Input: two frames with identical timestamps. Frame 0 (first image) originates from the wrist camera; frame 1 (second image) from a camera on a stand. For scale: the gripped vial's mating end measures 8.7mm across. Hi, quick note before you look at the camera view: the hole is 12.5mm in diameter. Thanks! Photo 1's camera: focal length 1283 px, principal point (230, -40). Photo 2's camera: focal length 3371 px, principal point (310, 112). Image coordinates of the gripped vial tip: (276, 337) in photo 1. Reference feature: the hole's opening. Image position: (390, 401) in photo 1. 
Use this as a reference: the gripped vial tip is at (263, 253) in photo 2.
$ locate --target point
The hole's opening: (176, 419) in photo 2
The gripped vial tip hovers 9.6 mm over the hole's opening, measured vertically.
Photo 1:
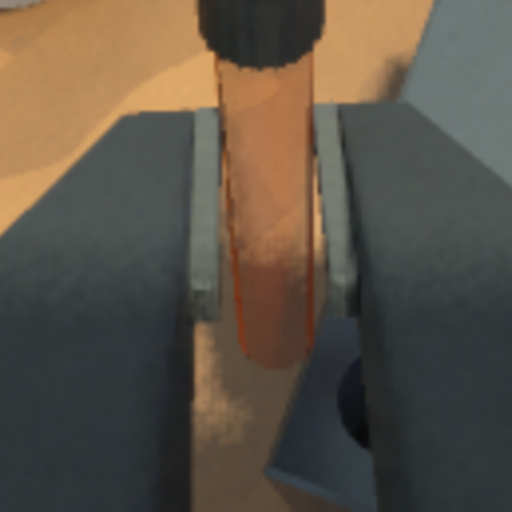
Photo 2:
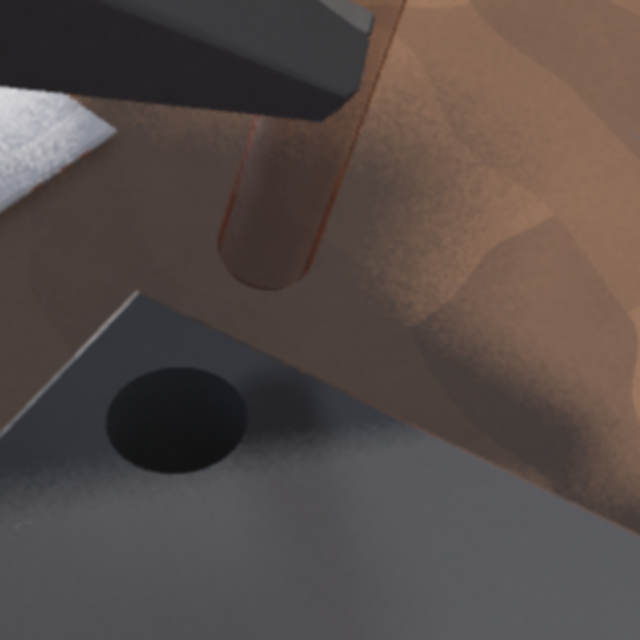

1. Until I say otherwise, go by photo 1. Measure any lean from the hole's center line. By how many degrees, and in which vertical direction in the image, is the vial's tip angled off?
15° down

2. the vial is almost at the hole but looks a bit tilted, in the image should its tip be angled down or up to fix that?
its tip should be angled up.

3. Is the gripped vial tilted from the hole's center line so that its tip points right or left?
left

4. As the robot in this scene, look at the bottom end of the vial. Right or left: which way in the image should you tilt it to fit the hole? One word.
right

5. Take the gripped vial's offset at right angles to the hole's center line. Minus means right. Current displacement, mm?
12.3 mm

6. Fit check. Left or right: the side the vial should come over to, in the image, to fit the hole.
Right

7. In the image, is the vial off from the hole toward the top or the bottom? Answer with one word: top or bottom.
top
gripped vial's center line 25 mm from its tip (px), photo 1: (270, 213)
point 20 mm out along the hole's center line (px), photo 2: (164, 262)
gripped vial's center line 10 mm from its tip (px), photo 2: (285, 187)
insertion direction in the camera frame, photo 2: [0.02, 0.72, 0.69]
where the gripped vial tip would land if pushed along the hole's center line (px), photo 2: (267, 327)
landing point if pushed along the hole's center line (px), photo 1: (286, 357)
